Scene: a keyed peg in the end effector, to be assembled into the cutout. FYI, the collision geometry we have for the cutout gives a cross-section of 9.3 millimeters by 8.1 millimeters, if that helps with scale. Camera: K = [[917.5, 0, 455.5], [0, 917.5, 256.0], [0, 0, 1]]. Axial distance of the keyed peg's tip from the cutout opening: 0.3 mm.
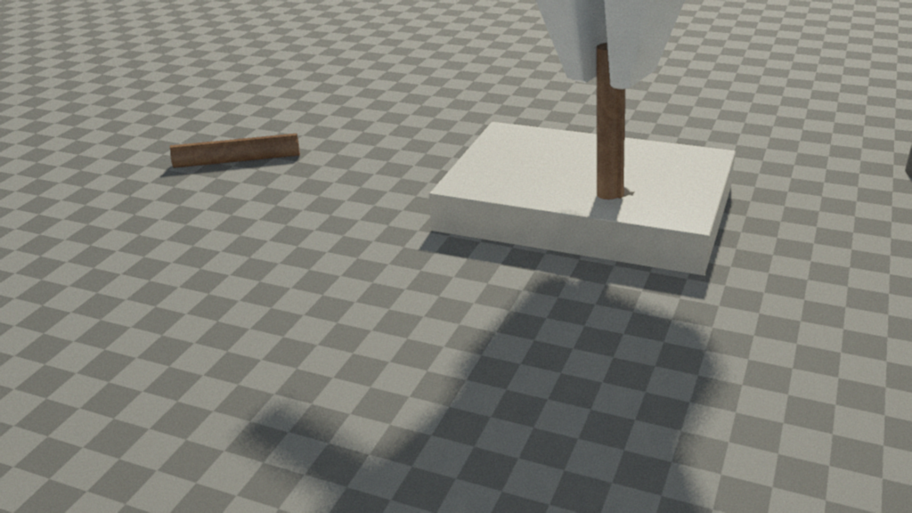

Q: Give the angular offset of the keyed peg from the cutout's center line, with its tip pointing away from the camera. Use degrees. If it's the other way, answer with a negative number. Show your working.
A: Tip at (608, 194)
30 mm back along its center line: (609, 105)
If it were straight, that would be at (613, 105)
The difference has a component of 0.5 px away from the camera
At about 1.28 px/mm, that's 0.5 / 1.28 = 0.4 mm
Its upper end leans asin(0.4 / 30) = 1° that way, so its tip points toward the camera
Answer: -1

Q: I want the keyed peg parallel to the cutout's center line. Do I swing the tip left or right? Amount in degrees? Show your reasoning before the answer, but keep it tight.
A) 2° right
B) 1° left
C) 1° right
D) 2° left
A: Tip at (608, 194)
30 mm back along its center line: (609, 105)
If it were straight, that would be at (613, 105)
The difference has a component of 4.2 px left
At about 3.37 px/mm, that's 4.2 / 3.37 = 1.2 mm
Its upper end leans asin(1.2 / 30) = 2° that way, so its tip points right
Answer: D

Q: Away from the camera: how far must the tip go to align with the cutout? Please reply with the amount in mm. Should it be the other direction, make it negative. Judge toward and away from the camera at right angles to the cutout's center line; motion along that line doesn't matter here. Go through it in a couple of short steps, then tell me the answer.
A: Tip at (608, 194), cutout at (617, 191)
Gap along the axis ≈ 0.3 mm
Pushed straight in, it lands at (608, 195)
Its miss has a component of 4.1 px toward the camera
Scale that way ≈ 1.46 px/mm
Offset = 4.1 / 1.46 = 2.8 mm
Answer: 2.8

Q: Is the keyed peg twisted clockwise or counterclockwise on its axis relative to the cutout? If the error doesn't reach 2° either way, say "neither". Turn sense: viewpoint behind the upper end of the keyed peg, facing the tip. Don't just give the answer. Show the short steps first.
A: Across its tip, its midline runs from (596, 191) to (620, 197)
Matched to the cutout, that would run from (594, 192) to (622, 195)
So it's rolled about 16° clockwise
Answer: clockwise

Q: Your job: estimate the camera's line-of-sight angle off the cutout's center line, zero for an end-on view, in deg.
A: 62°

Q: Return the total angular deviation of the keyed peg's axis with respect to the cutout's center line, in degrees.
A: 3°
